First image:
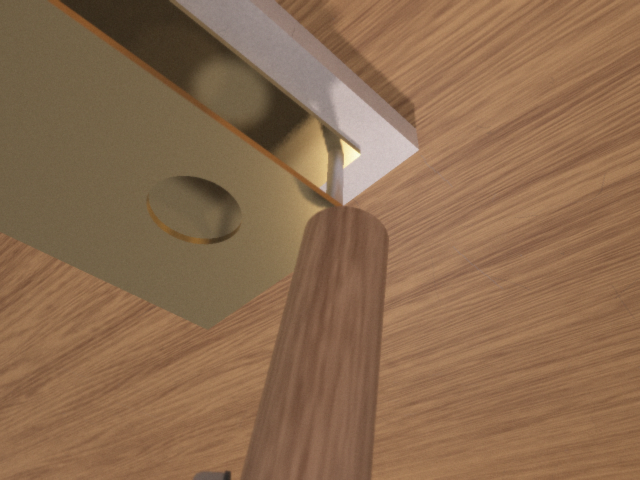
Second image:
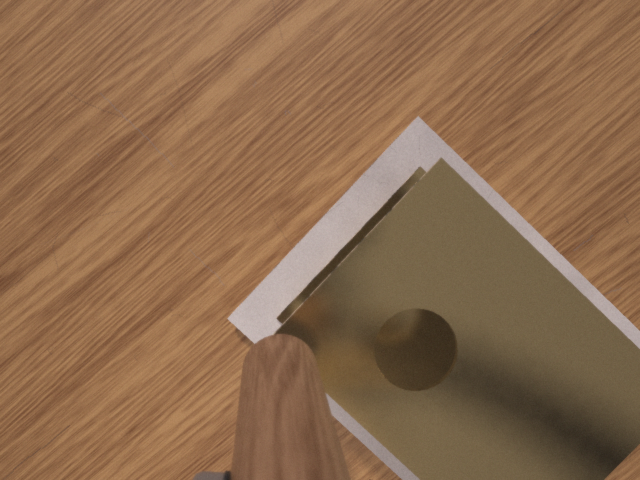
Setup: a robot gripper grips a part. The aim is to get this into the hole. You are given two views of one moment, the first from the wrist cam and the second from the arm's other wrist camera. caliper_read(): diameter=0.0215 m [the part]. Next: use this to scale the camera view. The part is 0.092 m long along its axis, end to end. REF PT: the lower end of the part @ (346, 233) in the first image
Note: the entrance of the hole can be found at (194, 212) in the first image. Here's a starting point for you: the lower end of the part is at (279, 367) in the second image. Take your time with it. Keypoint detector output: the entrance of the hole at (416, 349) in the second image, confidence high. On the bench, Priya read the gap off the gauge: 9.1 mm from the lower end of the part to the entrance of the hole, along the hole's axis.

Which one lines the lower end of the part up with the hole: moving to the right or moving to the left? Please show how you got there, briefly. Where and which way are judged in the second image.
Tip at (279, 367), hole at (416, 349)
Gap along the axis ≈ 9.1 mm
Pushed straight in, it lands at (281, 358)
Its miss has a component of 132.7 px to the left
Scale that way ≈ 3.22 px/mm
Offset = 132.7 / 3.22 = 41.2 mm
=> Right
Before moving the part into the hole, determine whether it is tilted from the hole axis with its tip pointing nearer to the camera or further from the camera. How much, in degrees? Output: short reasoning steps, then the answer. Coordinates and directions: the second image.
Tip at (279, 367)
50 mm back along its center line: (288, 463)
If it were straight, that would be at (261, 448)
The difference has a component of 21.8 px further from the camera
At about 5.05 px/mm, that's 21.8 / 5.05 = 4.3 mm
Its rear end leans asin(4.3 / 50) = 5° that way, so its tip points nearer to the camera
=> 5° nearer
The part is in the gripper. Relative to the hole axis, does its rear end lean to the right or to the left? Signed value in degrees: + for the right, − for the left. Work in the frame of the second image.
5
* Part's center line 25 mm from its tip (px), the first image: (334, 310)
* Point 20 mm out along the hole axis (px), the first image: (177, 268)
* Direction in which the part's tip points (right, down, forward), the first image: [0.15, -0.68, 0.72]
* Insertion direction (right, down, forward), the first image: [0.05, -0.73, 0.68]
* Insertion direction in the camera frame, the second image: [-0.01, -0.06, 1.00]
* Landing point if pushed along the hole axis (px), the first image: (347, 208)
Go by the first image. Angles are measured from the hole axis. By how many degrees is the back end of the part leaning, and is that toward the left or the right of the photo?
7°, toward the left.
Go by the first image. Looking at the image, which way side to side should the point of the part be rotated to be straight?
Left
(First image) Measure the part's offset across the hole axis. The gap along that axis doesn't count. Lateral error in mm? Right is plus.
40.3 mm
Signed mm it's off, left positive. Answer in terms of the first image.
-40.3 mm
